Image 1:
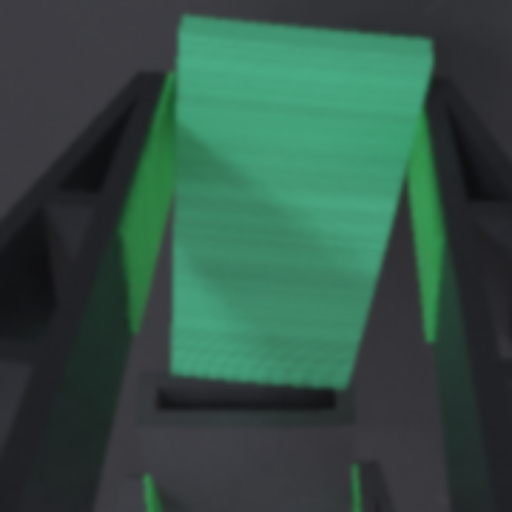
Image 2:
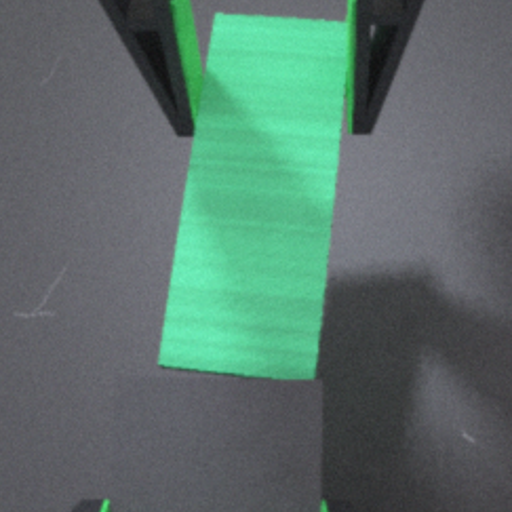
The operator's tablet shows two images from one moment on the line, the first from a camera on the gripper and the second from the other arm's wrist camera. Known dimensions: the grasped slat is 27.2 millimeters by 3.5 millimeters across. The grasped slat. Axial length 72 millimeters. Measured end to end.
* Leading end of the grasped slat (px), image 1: x=260, y=373
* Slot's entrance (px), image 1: x=245, y=399
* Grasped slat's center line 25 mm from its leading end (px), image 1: x=272, y=286
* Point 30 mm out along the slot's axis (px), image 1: x=233, y=295
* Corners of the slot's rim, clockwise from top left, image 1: x=156, y=386, x=334, y=386, x=335, y=409, x=154, y=410
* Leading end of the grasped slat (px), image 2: x=235, y=375
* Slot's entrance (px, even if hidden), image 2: x=220, y=381
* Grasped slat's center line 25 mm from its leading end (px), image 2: x=254, y=239
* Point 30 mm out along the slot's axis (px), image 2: x=225, y=213
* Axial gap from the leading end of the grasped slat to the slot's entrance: 1.6 mm
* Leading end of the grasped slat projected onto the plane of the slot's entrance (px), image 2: x=235, y=384
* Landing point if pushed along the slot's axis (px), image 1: x=260, y=378
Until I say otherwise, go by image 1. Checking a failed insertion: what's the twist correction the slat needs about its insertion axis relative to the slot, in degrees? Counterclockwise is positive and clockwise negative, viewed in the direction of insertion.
3°
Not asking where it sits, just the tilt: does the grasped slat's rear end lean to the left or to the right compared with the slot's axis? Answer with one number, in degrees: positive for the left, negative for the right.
-6
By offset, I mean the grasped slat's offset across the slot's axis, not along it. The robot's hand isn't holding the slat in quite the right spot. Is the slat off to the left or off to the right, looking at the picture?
It's off to the right.
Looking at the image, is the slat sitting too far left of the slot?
No
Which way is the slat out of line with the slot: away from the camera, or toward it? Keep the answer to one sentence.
It is out of line away from the camera.
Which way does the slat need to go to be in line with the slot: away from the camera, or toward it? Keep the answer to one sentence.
It needs to go toward the camera.
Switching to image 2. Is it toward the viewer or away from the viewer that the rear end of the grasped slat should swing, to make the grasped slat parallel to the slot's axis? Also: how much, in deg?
Away, 1°
